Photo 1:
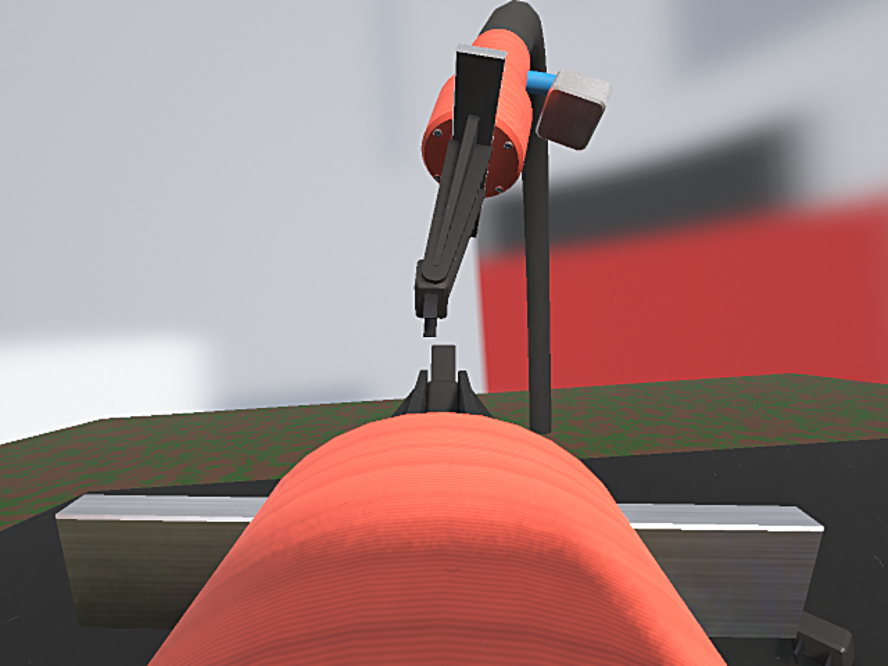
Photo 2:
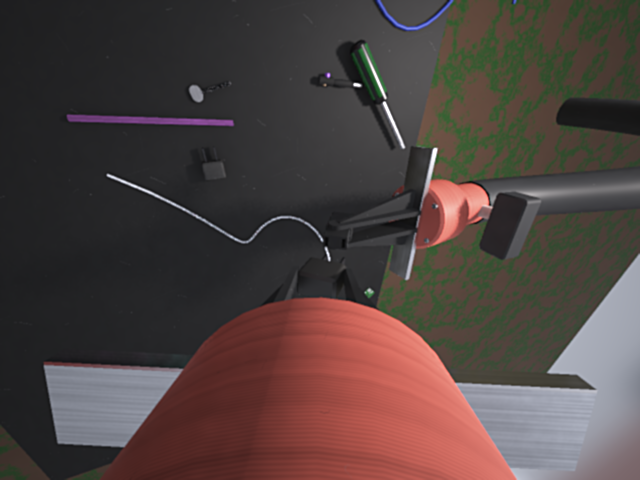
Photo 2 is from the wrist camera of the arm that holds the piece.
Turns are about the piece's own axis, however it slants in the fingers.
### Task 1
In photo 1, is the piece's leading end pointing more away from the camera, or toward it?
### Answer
Toward

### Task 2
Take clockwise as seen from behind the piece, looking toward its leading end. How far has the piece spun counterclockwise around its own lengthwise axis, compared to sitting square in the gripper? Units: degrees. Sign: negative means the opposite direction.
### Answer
0.4
